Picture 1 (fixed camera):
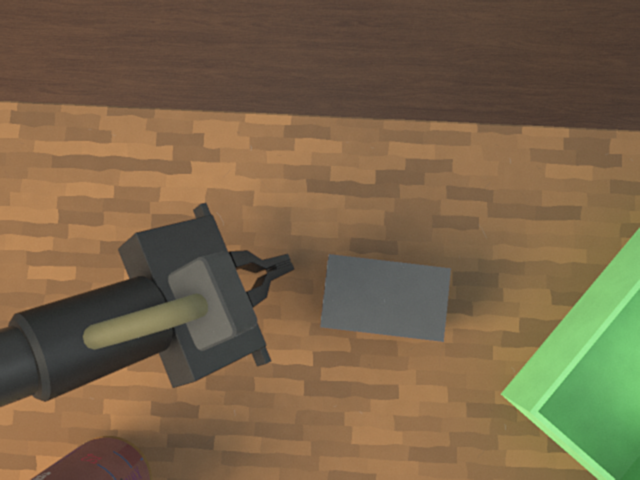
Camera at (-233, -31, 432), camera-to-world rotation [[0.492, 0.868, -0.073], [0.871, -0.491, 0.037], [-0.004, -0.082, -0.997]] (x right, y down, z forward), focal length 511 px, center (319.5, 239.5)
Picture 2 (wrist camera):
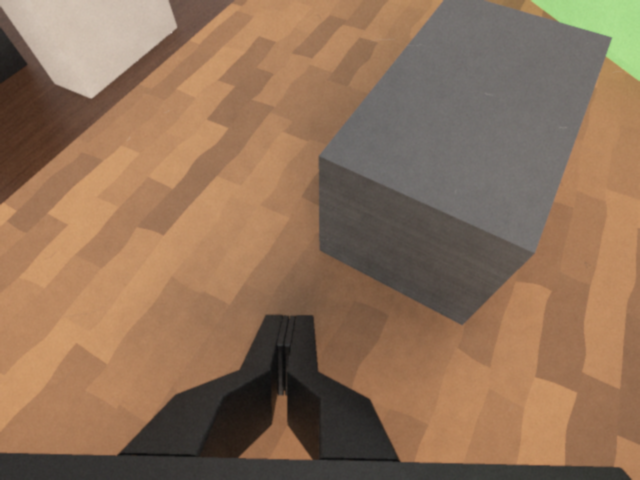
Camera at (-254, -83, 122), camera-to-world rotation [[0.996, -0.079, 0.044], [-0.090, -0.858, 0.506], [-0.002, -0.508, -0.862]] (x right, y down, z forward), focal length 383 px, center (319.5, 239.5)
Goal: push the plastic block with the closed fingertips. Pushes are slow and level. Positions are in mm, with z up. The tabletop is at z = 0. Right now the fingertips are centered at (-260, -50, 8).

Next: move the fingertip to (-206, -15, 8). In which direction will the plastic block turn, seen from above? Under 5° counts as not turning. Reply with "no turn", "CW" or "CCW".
CCW
